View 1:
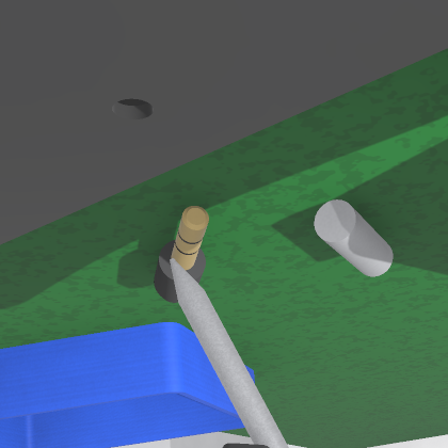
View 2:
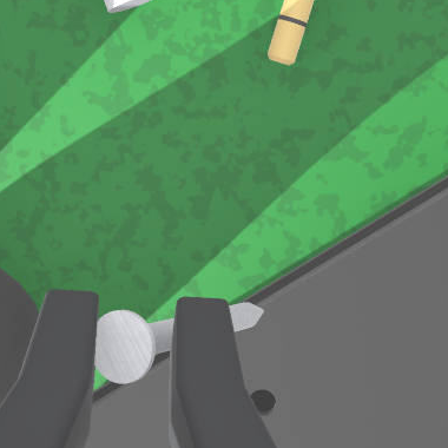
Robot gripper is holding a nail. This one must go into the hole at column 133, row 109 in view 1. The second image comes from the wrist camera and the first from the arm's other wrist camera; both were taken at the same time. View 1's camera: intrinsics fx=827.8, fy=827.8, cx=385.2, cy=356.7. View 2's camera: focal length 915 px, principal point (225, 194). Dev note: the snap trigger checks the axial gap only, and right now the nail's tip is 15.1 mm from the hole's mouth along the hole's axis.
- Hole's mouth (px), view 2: (262, 402)
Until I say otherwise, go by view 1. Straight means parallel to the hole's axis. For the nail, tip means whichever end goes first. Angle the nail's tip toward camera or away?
away
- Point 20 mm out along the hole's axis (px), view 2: (258, 436)
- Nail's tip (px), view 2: (262, 311)
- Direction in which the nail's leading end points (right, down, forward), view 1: [-0.48, -0.87, 0.07]
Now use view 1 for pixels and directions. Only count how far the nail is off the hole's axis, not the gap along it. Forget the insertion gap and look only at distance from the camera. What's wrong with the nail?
Too far from the camera.
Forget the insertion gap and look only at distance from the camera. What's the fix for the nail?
Move it toward the camera.
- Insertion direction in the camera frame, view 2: [0.07, -0.11, 0.99]
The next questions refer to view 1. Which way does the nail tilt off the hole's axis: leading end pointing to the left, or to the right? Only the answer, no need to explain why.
Left
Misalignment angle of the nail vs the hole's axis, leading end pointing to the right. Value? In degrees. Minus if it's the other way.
-23
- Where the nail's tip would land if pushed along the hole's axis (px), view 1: (165, 179)
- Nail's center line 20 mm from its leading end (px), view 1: (225, 360)
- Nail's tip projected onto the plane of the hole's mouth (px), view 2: (264, 294)
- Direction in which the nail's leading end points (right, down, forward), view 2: [0.44, 0.01, 0.90]
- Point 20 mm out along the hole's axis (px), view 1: (141, 234)
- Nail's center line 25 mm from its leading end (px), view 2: (204, 325)
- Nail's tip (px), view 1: (171, 259)
